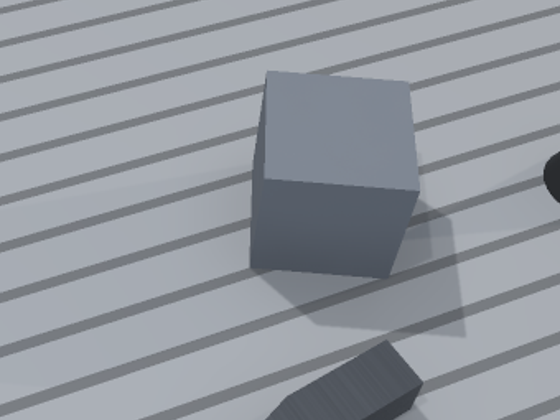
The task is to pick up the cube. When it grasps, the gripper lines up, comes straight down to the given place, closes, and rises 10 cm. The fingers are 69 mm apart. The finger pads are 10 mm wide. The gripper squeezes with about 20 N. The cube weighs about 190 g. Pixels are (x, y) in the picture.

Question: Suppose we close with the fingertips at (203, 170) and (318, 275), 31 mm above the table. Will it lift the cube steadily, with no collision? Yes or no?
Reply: No
